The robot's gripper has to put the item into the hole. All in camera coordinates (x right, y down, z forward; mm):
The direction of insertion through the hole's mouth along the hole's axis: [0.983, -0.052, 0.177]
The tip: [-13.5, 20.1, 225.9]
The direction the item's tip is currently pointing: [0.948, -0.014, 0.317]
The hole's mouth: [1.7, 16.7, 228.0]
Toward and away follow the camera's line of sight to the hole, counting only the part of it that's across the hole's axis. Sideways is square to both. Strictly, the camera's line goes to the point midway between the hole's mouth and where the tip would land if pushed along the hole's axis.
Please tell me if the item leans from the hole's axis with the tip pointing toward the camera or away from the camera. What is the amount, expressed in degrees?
away, 8 degrees
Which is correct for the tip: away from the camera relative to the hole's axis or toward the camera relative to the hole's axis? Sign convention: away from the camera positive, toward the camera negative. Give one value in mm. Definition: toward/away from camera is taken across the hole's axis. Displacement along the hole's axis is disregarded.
1
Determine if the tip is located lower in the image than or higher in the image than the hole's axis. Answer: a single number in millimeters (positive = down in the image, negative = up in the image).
3
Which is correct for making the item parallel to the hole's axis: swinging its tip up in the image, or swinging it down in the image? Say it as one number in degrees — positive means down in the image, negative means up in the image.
-1
